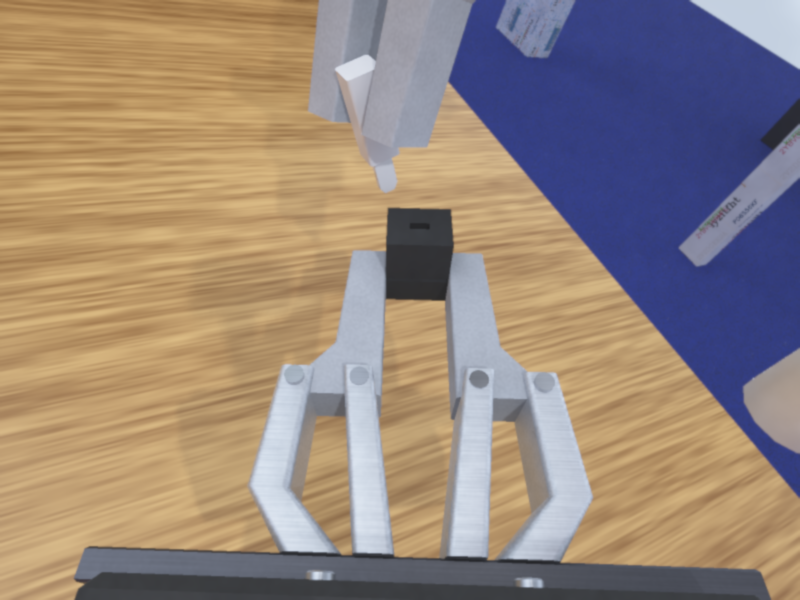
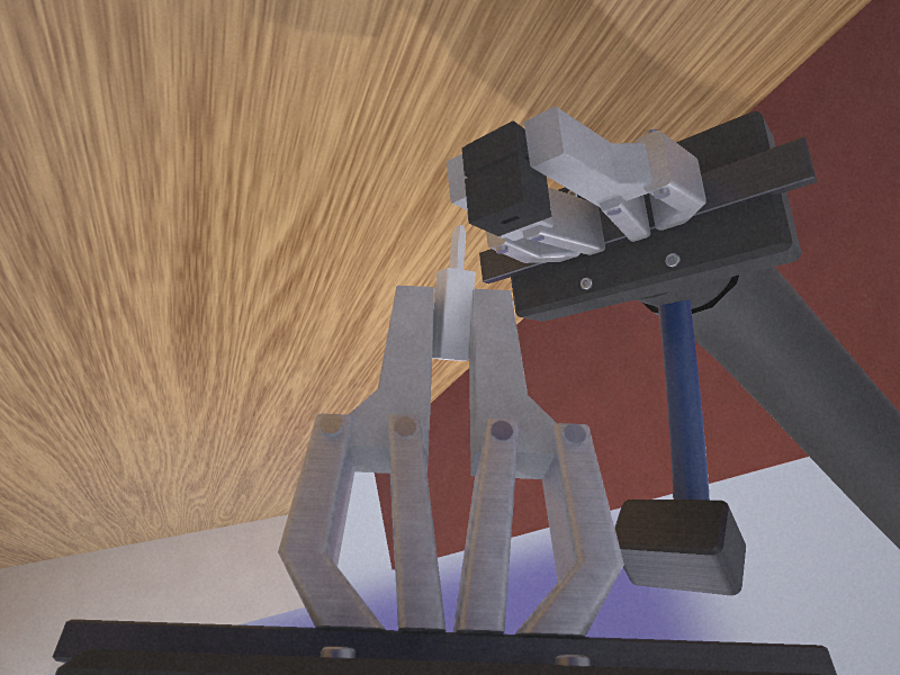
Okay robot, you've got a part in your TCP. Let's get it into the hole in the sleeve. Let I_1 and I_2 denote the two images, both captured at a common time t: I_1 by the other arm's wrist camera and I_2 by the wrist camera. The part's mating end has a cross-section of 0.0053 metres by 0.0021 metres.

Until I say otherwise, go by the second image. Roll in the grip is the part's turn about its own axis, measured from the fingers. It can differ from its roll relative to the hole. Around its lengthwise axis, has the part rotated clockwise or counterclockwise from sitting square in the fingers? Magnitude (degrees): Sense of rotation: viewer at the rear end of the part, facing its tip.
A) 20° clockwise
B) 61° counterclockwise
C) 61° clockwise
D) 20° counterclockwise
A

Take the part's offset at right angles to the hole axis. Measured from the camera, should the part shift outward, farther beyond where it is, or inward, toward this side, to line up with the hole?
Outward

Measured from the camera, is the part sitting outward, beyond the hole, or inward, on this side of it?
Inward

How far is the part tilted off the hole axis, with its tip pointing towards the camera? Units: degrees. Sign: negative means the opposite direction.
7

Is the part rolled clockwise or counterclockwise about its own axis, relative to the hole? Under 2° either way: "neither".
counterclockwise

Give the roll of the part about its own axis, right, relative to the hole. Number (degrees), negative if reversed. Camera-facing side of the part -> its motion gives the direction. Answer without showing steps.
-28

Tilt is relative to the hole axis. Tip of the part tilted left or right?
Right

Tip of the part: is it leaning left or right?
Right.
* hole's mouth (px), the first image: (419, 226)
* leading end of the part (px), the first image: (389, 189)
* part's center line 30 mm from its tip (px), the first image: (363, 89)
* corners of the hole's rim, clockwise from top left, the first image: (409, 222), (429, 223), (430, 229), (409, 228)
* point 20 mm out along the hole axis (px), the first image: (424, 163)
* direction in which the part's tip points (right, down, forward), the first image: [0.20, 0.62, 0.76]
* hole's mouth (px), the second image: (510, 220)
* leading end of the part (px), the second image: (459, 226)
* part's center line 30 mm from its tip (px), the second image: (450, 339)
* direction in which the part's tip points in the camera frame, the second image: [0.08, -0.99, 0.08]
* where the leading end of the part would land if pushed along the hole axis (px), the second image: (458, 218)
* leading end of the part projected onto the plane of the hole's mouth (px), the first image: (389, 196)

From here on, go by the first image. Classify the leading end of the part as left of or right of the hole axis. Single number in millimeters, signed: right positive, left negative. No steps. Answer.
-8.7
